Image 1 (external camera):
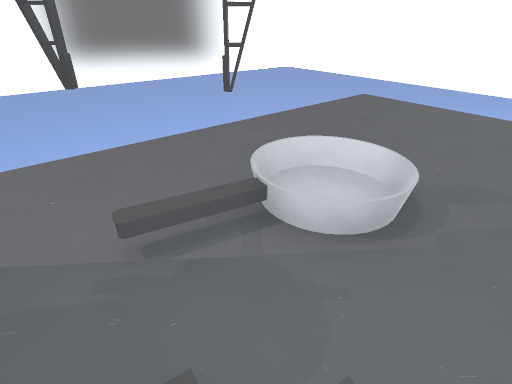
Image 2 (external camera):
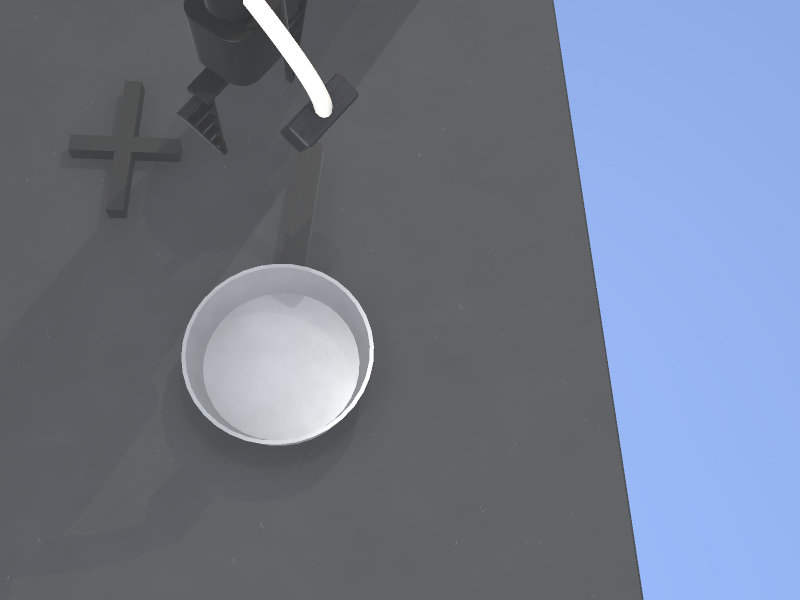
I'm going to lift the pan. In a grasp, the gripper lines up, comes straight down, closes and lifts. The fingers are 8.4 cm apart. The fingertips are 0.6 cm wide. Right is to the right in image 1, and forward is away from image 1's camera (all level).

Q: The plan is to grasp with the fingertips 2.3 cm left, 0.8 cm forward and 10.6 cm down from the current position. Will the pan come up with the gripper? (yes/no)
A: no
